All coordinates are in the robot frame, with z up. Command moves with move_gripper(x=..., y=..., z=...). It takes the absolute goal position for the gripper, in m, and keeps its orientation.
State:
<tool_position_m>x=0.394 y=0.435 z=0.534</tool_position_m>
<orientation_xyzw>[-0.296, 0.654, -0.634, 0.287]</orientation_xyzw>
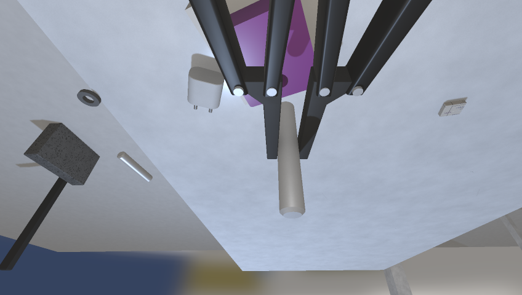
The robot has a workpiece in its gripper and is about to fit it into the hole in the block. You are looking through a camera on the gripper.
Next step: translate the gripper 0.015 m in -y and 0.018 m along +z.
move_gripper(x=0.394, y=0.420, z=0.552)
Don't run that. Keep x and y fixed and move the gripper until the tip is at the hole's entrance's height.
move_gripper(x=0.394, y=0.435, z=0.496)
